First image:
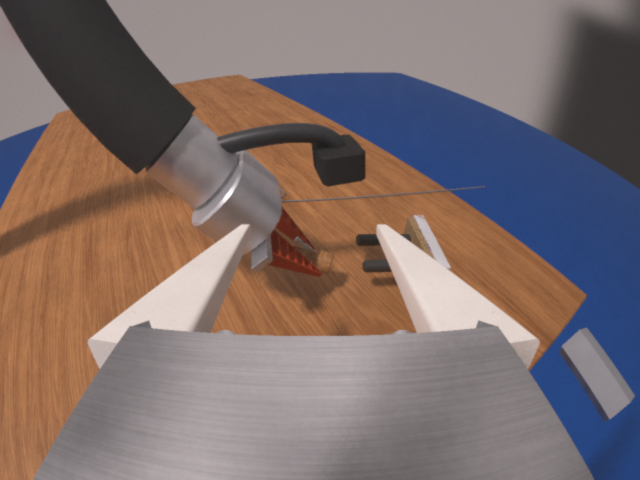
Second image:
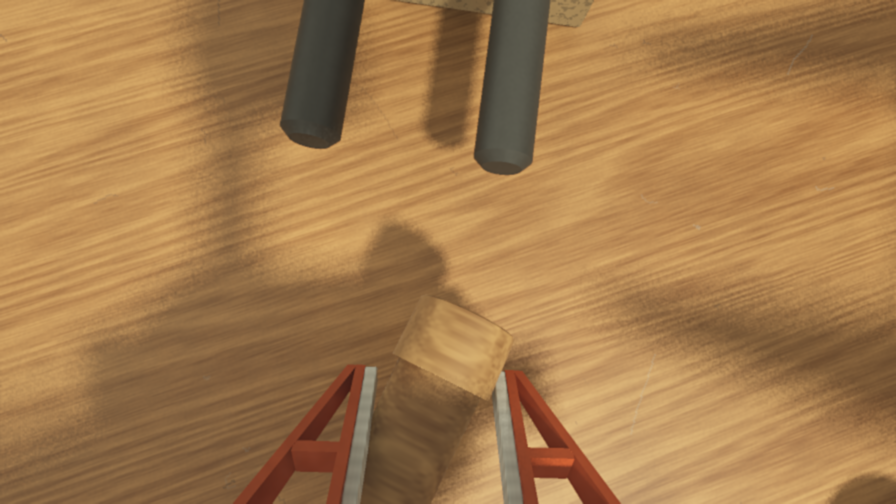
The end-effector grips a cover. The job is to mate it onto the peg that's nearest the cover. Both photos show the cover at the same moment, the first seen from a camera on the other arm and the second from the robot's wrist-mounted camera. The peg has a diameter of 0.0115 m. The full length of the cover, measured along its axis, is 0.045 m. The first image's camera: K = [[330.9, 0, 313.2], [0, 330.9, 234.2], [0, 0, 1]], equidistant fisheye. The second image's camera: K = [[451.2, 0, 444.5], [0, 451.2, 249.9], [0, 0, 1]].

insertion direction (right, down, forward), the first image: [1.00, 0.00, 0.08]

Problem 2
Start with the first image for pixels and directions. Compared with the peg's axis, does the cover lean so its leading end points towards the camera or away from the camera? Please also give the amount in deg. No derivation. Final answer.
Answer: towards, 9°
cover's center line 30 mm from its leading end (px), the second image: (392, 479)
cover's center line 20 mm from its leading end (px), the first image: (309, 257)
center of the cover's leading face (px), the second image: (467, 317)
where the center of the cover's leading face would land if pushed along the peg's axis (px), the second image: (486, 165)
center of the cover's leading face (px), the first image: (330, 264)
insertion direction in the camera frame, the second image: [0.13, -0.98, 0.14]
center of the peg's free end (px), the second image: (501, 168)

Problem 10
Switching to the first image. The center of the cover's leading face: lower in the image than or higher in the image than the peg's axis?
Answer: higher

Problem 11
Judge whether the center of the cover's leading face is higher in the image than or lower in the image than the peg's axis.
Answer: higher
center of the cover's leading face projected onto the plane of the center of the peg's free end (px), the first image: (362, 263)

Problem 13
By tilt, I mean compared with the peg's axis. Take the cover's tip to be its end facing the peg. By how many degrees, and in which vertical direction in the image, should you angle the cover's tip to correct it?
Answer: 18° up

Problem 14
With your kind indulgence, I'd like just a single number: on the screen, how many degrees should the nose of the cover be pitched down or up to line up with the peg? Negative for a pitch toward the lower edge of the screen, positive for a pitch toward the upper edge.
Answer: +18°
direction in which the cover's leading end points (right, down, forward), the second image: [0.43, -0.87, 0.25]
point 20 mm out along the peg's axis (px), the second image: (489, 270)
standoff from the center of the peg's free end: 29 mm

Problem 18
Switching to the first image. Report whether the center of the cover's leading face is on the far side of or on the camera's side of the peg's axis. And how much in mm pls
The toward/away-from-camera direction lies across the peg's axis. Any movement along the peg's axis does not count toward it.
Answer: far side, 2 mm
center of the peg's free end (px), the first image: (363, 266)
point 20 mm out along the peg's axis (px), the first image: (341, 266)
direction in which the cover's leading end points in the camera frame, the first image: [0.95, 0.29, -0.10]

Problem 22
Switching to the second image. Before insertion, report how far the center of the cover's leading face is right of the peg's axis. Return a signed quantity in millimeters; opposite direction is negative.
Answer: -3

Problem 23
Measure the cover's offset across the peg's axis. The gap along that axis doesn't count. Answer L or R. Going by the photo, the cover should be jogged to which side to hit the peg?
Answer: R
